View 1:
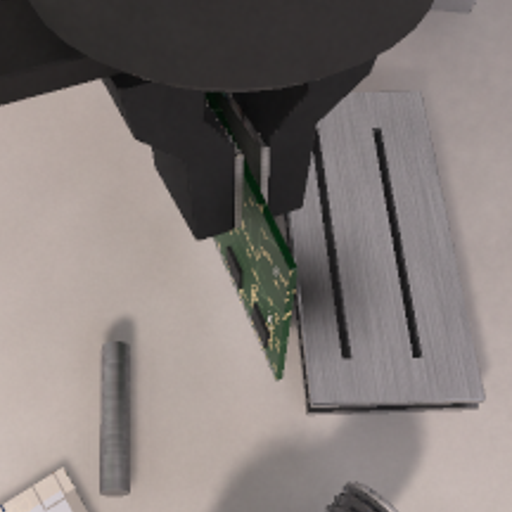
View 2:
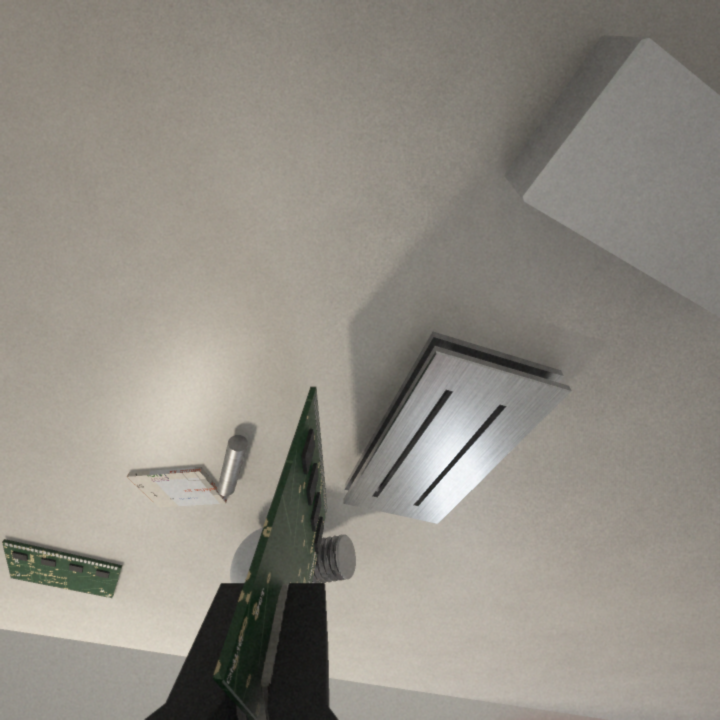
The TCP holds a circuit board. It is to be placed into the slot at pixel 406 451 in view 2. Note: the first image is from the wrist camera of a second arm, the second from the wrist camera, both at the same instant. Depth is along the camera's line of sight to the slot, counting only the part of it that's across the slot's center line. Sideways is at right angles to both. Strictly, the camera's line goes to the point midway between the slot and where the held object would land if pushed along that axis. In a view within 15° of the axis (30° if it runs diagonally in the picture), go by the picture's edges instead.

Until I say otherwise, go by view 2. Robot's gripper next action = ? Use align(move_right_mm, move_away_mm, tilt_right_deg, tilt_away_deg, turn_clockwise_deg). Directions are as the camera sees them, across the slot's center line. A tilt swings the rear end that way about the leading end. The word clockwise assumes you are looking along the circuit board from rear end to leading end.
align(26.7, 0.5, 5, 2, 18)
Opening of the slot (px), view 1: (329, 236)
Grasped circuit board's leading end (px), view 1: (226, 262)
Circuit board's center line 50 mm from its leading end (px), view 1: (227, 160)
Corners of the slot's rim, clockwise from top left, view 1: (309, 129), (318, 129), (351, 357), (342, 358)
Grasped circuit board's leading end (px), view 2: (320, 455)
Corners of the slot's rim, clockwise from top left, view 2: (445, 390), (452, 392), (377, 497), (372, 495)
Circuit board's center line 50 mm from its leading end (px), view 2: (271, 650)
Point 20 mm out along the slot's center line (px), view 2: (409, 512)
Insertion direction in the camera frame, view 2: [0.05, -0.66, 0.75]
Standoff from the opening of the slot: 3.5 mm
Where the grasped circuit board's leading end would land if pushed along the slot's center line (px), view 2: (321, 446)
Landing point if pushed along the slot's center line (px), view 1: (225, 268)
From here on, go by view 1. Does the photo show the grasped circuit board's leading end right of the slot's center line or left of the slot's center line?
Left
